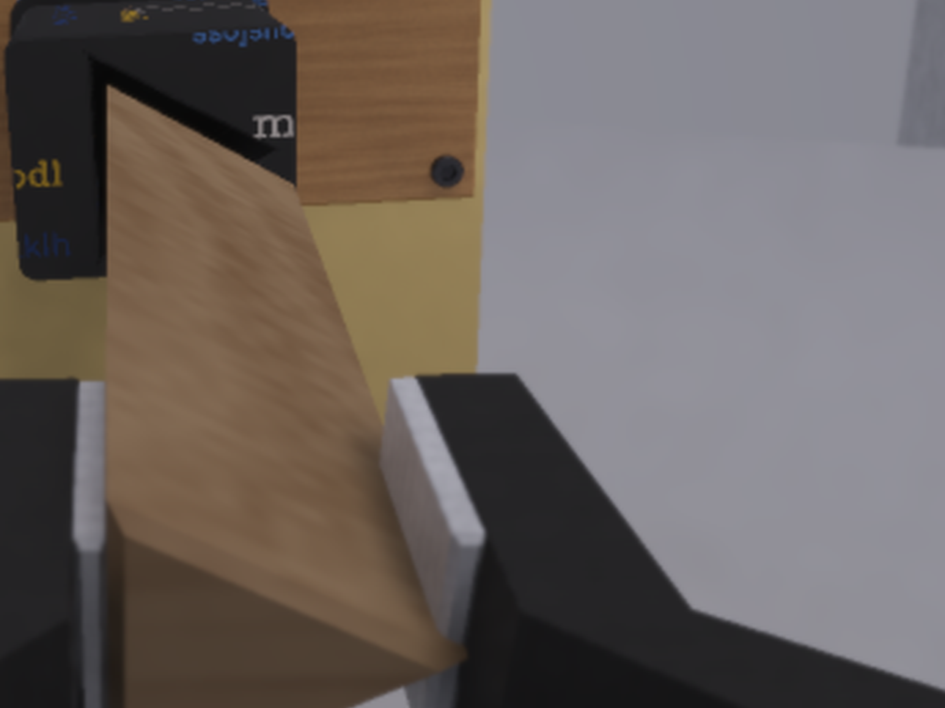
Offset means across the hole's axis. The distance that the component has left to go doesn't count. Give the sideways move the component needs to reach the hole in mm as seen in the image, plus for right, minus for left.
-1.1 mm

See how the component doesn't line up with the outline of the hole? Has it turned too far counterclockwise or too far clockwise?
clockwise

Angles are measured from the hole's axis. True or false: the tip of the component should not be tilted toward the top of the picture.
True
